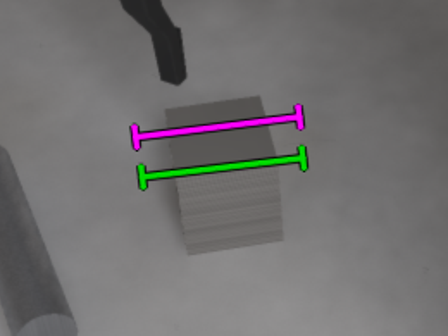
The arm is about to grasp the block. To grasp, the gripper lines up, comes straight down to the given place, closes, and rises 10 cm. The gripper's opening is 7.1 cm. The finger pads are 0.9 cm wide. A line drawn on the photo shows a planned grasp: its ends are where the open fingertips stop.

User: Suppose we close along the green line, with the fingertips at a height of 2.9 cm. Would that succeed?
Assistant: Yes
